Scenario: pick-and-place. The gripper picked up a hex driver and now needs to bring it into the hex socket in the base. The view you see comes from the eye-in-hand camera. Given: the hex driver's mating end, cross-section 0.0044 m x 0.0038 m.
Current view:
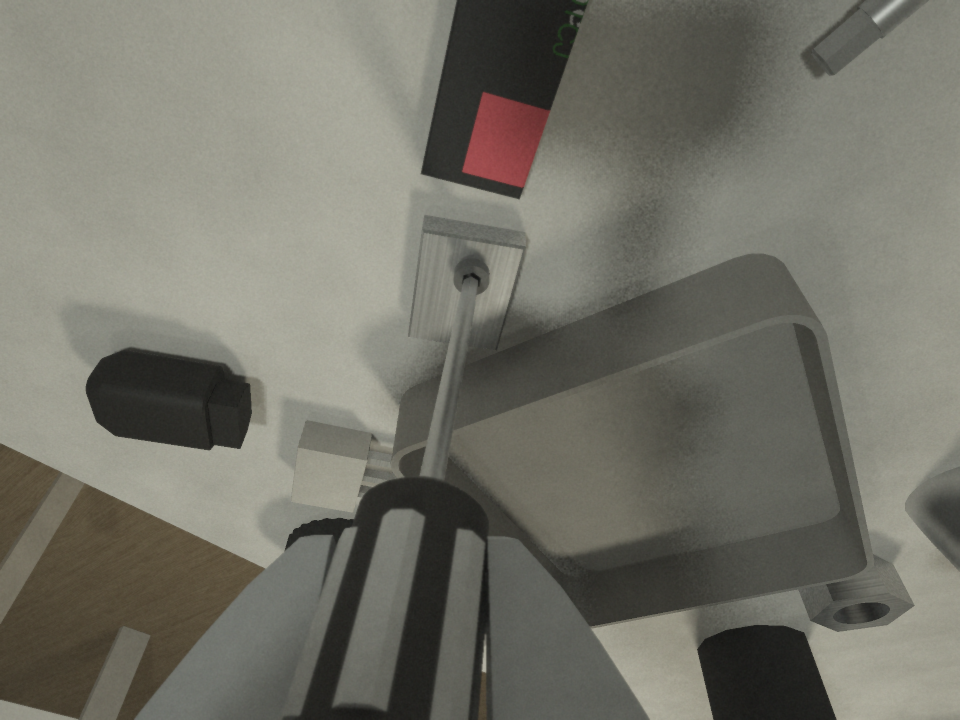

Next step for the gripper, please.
Tilt the hex driver's back end 4° right and 6° away from the camera, pivoting on its tip. Turn it 9° clockwise, as seen from its back end. Then slide it straight in.
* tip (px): x=471, y=283
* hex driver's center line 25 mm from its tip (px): x=460, y=336
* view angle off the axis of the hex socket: 36°
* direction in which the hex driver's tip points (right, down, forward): [0.10, -0.61, 0.78]
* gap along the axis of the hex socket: 1.4 mm
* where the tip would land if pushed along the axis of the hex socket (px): x=471, y=280
